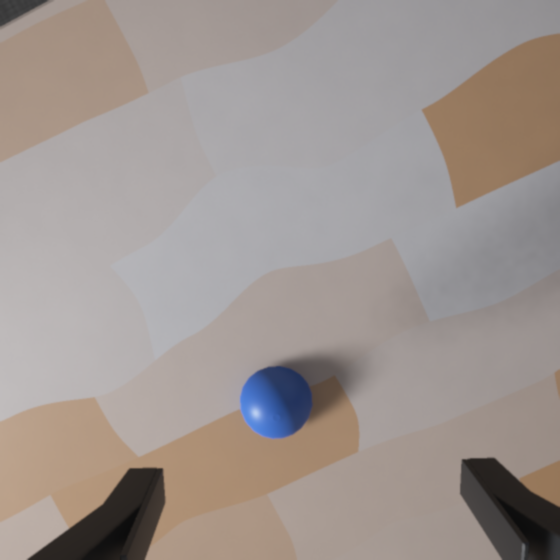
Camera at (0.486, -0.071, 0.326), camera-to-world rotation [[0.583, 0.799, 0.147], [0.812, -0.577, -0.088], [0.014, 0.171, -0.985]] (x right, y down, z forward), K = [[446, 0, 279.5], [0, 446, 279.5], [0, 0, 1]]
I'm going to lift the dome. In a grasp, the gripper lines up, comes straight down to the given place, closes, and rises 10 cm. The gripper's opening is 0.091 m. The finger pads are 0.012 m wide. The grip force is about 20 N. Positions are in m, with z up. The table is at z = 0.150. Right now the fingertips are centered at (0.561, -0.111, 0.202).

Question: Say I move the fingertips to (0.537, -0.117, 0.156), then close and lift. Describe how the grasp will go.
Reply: A finger catches its edge, and pushes it aside.

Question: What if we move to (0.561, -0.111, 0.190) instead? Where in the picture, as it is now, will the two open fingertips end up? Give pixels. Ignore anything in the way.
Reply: (173, 462) and (445, 454)
